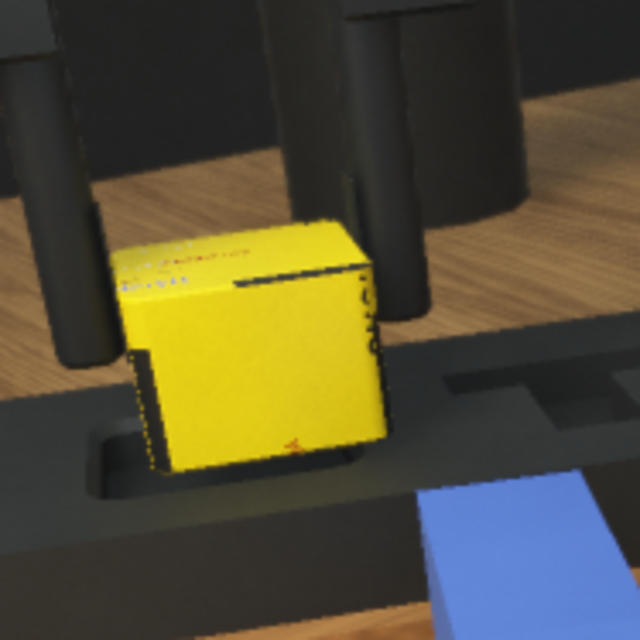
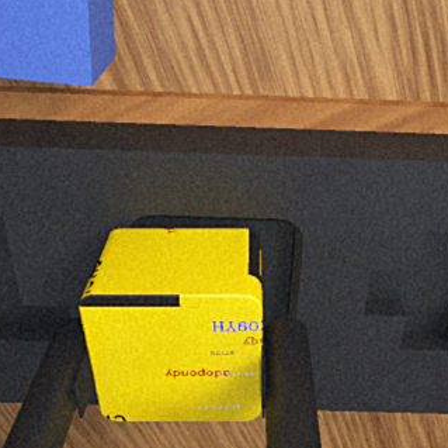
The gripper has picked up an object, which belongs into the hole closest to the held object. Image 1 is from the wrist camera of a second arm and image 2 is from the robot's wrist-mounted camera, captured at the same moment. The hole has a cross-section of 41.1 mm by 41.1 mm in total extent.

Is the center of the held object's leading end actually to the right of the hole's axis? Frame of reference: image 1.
Yes

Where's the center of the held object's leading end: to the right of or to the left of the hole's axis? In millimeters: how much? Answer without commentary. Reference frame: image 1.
7.5 mm right

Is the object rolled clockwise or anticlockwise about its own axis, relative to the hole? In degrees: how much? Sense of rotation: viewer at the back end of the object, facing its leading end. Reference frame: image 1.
2° anticlockwise
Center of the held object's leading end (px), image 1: [263, 424]
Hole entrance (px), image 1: [221, 442]
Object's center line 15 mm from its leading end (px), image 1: [248, 334]
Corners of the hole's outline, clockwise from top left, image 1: [98, 425], [329, 392], [356, 460], [98, 499]
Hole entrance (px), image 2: [216, 288]
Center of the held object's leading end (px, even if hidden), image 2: [187, 290]
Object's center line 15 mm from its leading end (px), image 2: [181, 327]
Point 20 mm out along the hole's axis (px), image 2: [211, 338]
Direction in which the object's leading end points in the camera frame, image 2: [0.00, -0.53, 0.85]
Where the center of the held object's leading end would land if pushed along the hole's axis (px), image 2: [188, 285]
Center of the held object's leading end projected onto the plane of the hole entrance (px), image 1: [266, 437]
